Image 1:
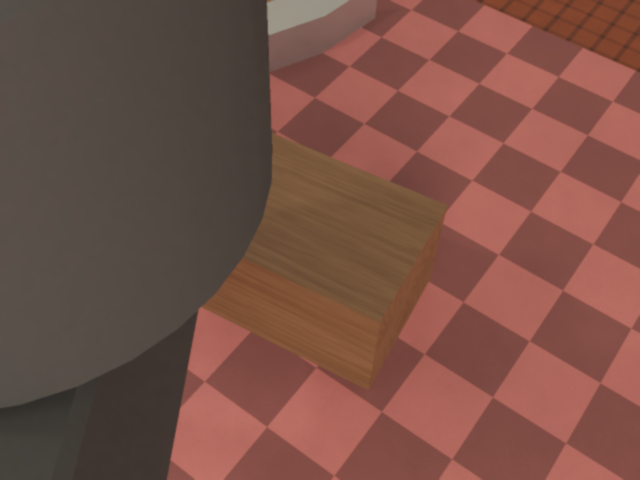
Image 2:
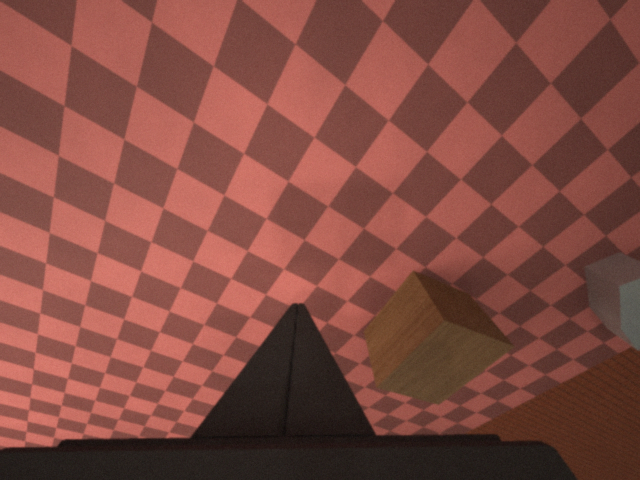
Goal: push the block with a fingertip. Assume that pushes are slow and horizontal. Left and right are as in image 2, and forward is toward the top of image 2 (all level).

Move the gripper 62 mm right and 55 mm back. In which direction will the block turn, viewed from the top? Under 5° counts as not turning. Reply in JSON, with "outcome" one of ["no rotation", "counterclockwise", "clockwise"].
{"outcome": "counterclockwise"}
